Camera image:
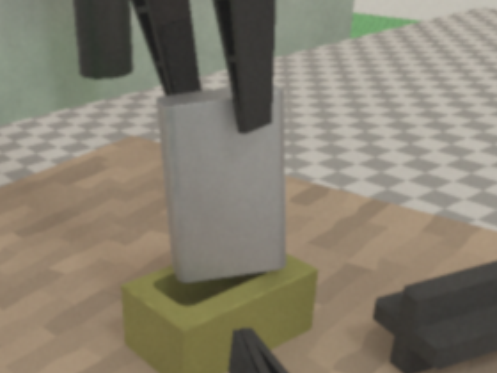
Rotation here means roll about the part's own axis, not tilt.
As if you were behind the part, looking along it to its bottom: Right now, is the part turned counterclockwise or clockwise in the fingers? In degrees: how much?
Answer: Clockwise, 27.9 degrees
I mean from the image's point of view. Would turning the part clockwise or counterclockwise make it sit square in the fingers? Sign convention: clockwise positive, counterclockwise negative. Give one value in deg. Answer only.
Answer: -27.9
